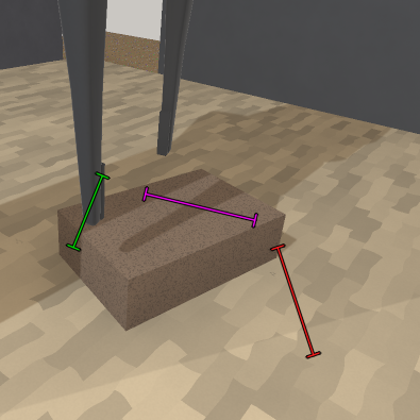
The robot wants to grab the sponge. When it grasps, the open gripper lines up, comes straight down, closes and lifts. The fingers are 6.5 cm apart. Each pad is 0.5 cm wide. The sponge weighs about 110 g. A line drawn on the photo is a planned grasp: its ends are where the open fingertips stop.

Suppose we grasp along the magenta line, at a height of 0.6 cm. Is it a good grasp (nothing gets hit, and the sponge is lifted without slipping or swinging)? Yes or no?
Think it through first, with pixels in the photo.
Open fingertips: (145, 194) and (254, 220)
Way in: clear.
The fingers overlap it by 1.9 cm from their tips.
They meet a corner or a slope.
That's too steep for friction to hold.
Answer: No
